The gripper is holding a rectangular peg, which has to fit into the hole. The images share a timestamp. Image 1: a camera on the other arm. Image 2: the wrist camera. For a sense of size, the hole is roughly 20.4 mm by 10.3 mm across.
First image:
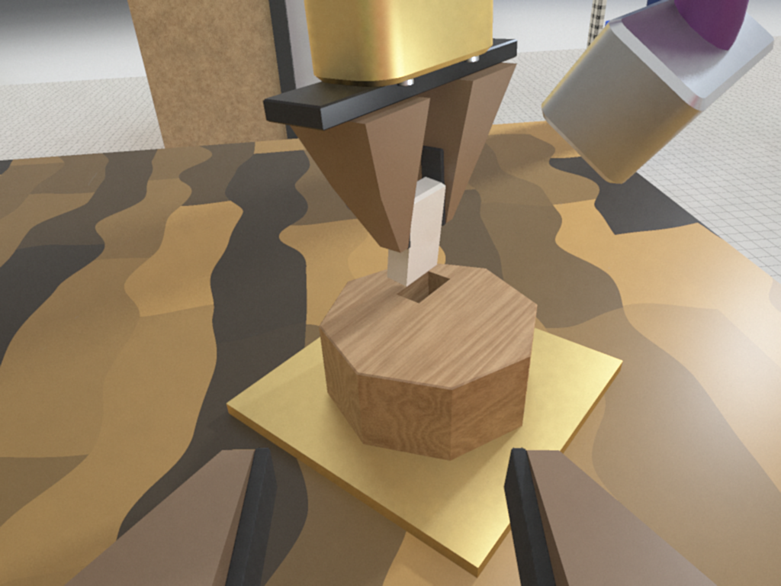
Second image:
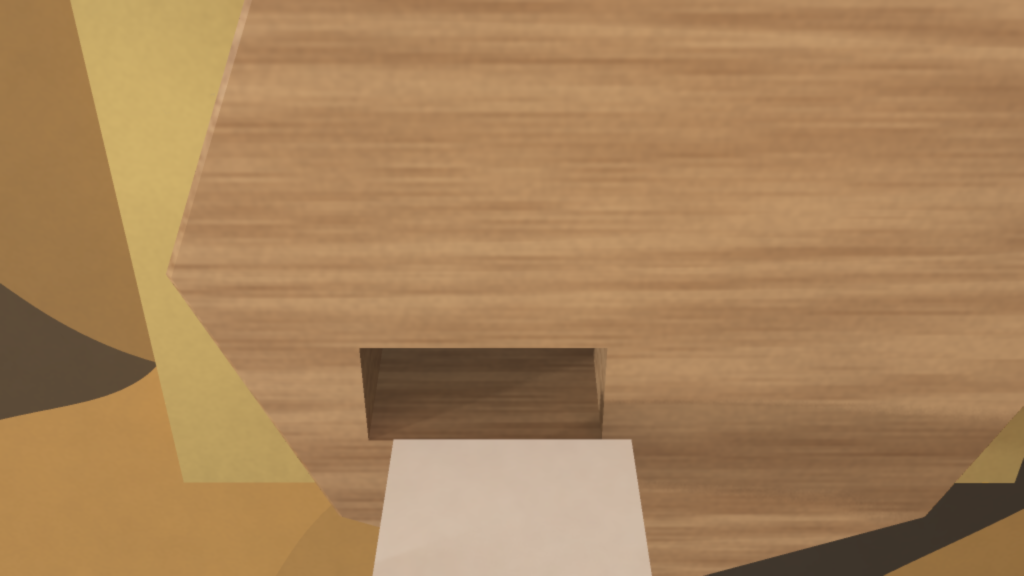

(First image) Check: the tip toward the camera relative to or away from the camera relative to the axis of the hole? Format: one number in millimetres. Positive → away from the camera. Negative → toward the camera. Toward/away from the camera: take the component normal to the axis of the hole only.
0.2
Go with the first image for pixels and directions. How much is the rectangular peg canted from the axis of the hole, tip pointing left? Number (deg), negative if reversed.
4.8
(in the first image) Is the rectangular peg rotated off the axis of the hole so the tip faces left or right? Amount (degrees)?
Left, 4.8 degrees
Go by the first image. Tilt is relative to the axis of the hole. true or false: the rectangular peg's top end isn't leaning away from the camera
true
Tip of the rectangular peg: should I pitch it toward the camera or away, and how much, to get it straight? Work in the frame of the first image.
Toward, 3.5°
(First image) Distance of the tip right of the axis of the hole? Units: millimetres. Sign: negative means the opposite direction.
-4.3
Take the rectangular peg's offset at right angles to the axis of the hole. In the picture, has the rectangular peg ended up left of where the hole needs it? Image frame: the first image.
Yes
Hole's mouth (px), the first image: x=423, y=286
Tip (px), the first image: x=412, y=273
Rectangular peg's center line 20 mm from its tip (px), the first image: x=416, y=226
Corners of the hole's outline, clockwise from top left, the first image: x=396, y=294, x=428, y=271, x=450, y=278, x=418, y=303
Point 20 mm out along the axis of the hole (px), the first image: x=423, y=238
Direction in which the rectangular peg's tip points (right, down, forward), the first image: [-0.04, 0.80, 0.59]
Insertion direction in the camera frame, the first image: [0.04, 0.84, 0.54]
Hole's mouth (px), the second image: x=484, y=395
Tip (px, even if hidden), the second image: x=512, y=474
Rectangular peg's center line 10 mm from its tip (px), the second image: x=512, y=558
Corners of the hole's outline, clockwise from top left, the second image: x=359, y=348, x=607, y=348, x=601, y=440, x=368, y=440
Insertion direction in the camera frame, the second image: [0.00, -0.58, 0.82]
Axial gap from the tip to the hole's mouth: 5.7 mm
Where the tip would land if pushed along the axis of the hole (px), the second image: x=512, y=426
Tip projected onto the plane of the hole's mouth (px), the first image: x=412, y=286
